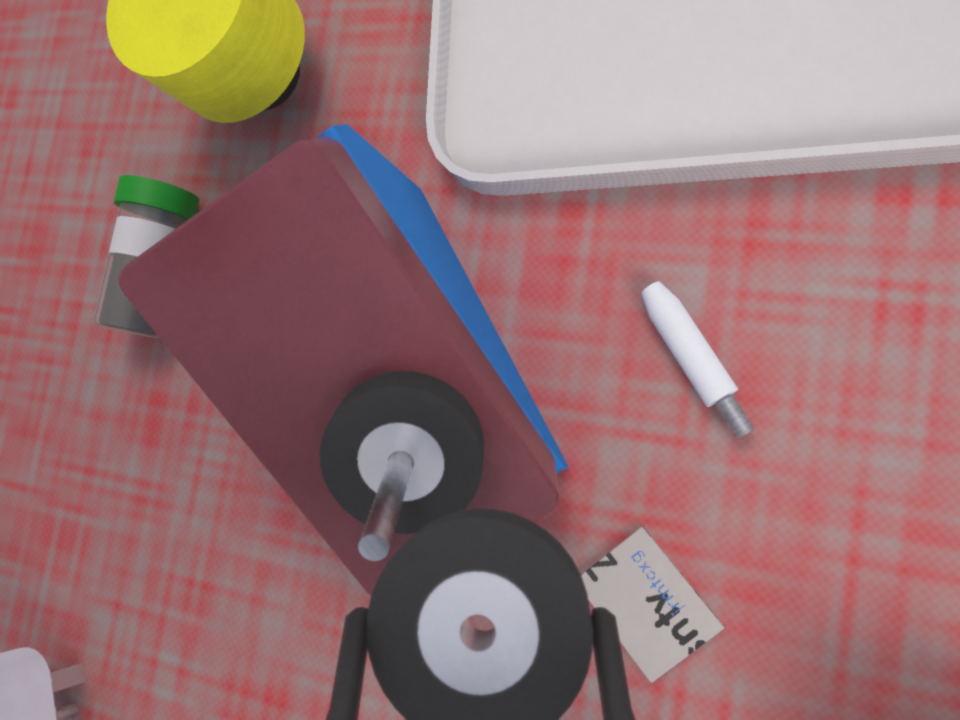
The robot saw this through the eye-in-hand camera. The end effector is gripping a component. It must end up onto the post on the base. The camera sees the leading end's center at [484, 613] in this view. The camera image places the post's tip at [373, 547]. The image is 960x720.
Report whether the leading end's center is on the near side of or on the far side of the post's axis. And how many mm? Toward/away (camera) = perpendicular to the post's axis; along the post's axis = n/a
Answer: Far side, 5 mm

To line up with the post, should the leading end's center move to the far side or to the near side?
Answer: Near side
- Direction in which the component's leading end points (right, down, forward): [0.10, 0.05, 0.99]
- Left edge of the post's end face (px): [358, 545]

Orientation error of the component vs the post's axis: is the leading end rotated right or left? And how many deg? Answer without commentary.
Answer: Right, 7 degrees
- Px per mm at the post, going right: 5.4
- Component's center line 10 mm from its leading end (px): [478, 631]
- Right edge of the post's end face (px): [388, 550]
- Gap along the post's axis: 7 mm

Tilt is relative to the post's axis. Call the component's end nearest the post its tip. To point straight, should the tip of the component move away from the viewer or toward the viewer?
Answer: toward

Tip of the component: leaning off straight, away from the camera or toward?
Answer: Away
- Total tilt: 22 degrees
